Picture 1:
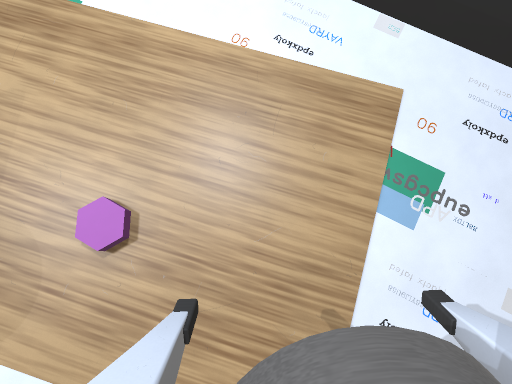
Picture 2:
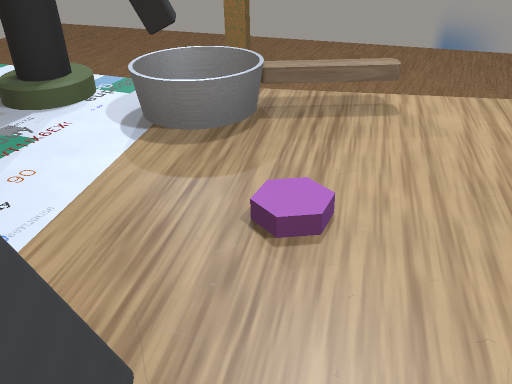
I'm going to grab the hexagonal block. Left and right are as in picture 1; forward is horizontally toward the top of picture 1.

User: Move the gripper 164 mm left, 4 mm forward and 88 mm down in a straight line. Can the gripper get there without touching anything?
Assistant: Yes
